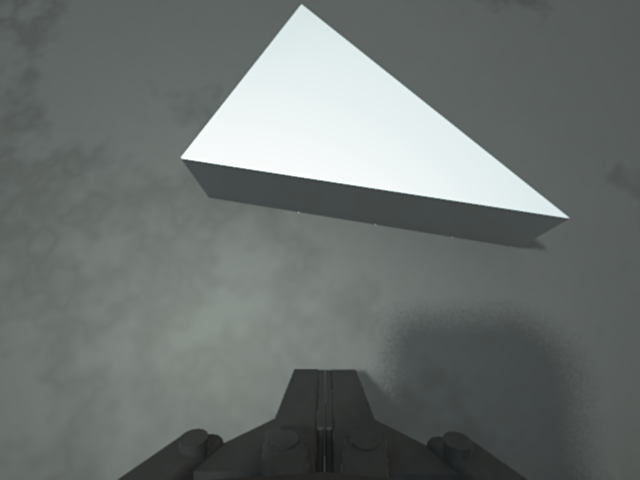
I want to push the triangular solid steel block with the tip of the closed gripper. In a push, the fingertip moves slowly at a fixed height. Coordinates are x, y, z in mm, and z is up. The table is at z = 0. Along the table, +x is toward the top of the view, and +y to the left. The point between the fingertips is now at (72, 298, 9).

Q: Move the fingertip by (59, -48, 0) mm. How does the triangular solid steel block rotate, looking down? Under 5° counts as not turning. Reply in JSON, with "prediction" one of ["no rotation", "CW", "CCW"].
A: {"prediction": "CCW"}
